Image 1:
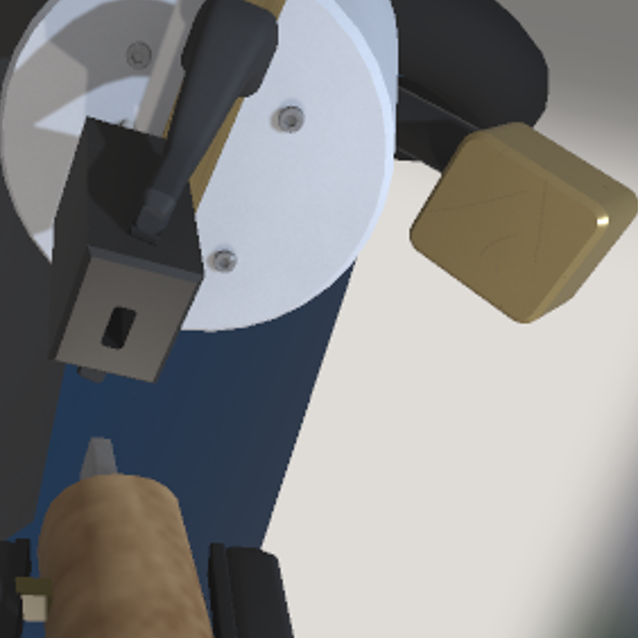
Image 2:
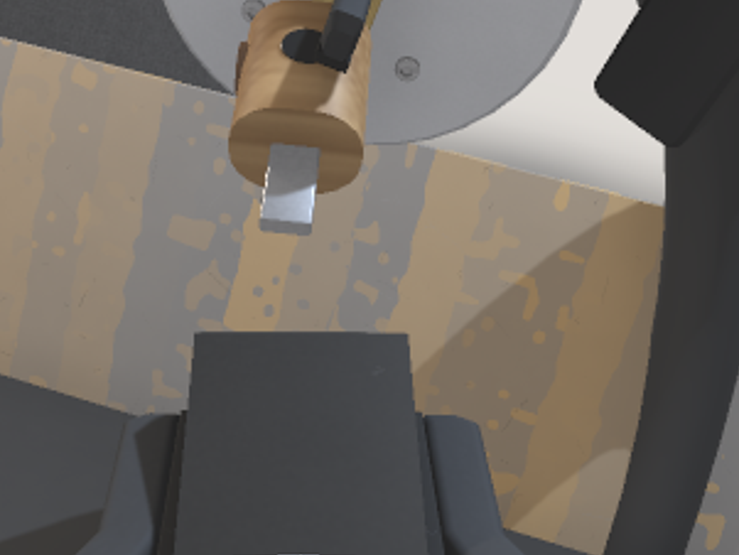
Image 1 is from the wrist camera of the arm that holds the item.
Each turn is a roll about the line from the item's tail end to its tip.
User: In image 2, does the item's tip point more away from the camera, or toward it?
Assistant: toward
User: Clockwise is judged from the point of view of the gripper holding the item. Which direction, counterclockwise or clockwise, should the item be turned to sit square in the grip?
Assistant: counterclockwise
